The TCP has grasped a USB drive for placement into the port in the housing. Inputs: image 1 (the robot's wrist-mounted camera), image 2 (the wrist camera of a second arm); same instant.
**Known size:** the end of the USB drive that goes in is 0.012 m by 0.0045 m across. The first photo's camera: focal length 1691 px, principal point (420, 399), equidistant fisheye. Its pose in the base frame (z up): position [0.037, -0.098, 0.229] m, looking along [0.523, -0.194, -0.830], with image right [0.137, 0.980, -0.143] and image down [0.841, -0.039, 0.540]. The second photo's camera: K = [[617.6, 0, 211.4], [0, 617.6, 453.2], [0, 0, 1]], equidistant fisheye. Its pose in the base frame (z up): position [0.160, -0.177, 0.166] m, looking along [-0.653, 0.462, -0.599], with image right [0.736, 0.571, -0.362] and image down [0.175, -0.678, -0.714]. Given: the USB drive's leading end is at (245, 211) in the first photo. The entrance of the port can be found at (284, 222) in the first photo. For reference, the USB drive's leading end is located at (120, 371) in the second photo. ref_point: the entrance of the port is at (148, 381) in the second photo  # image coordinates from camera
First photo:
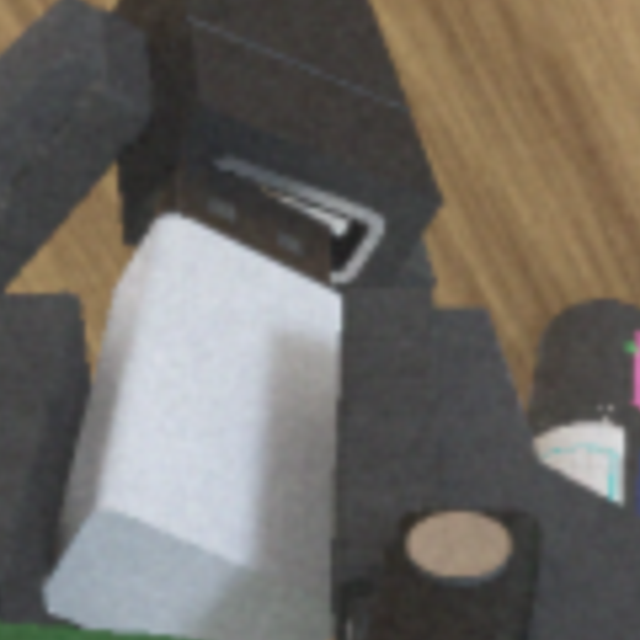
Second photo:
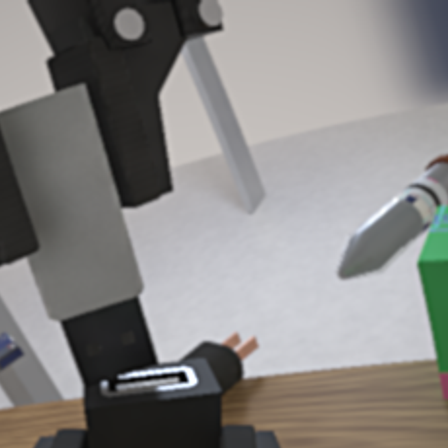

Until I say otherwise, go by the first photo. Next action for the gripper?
Tilt the USB drive's back end 9 degrees right and 7 degrees farther from the camera, pivoting on its leading end. Move the USB drive 3 mm right and 3 mm farther from the camera. Then push it straight in.
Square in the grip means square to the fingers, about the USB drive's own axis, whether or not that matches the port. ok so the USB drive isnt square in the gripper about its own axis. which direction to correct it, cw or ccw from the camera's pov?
ccw
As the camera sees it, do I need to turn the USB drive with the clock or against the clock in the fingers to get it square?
against
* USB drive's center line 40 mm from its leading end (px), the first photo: (194, 581)
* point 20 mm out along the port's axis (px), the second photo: (137, 255)
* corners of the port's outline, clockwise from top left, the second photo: (106, 379), (185, 370), (190, 383), (108, 393)
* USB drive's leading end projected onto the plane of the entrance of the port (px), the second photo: (122, 382)
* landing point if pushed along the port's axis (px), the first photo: (243, 196)
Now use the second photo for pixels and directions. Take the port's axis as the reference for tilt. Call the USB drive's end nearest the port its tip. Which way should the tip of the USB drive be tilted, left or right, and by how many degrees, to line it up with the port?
Left, 12 degrees
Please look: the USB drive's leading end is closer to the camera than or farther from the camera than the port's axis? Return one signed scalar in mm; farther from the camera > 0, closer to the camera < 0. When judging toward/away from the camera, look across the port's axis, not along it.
1
